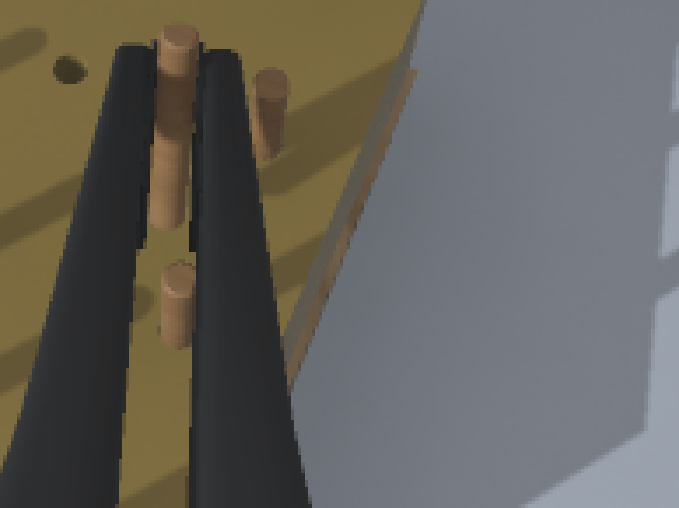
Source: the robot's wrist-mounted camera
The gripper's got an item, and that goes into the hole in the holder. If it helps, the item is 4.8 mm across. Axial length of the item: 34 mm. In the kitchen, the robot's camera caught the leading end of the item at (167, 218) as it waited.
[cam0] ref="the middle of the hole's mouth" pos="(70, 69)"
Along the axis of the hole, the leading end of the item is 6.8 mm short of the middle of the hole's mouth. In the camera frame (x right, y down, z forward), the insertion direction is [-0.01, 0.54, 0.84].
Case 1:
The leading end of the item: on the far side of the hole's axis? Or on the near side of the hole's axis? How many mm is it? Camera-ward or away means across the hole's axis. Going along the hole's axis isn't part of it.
Near side, 27.0 mm
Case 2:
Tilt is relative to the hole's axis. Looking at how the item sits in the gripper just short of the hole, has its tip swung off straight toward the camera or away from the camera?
Its tip has swung 14.5° toward the camera.
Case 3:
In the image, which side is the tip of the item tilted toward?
Left
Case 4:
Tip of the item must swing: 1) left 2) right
2
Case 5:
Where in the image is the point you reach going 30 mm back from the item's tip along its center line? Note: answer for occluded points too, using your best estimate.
(178, 56)
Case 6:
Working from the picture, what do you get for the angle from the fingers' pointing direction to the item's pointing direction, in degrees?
81.0 degrees
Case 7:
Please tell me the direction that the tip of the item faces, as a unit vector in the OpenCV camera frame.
[-0.05, 0.74, 0.67]
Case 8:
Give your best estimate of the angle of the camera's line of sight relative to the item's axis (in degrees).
39.4 degrees
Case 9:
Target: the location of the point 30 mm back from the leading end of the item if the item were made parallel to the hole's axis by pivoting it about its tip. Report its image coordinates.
(169, 108)
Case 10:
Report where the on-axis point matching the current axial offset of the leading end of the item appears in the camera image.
(68, 45)
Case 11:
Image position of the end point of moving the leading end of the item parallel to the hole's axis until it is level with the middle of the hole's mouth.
(166, 239)
